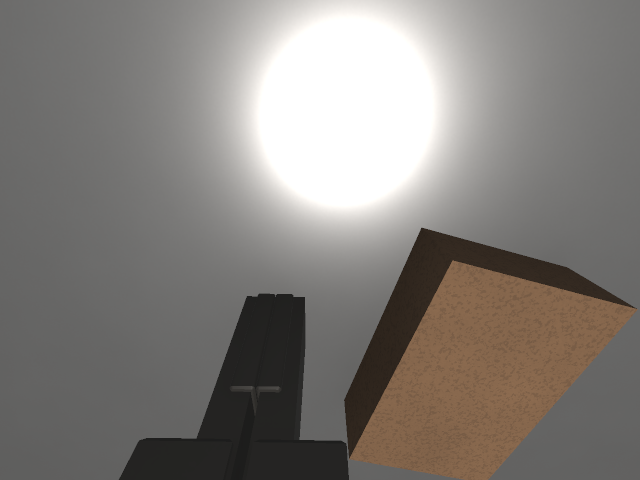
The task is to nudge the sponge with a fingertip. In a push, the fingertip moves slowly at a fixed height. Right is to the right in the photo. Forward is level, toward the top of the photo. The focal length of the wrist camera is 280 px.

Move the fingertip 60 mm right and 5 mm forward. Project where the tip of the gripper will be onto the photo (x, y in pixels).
(439, 309)

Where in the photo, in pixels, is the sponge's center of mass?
(455, 365)

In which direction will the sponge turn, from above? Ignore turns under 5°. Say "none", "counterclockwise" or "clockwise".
clockwise
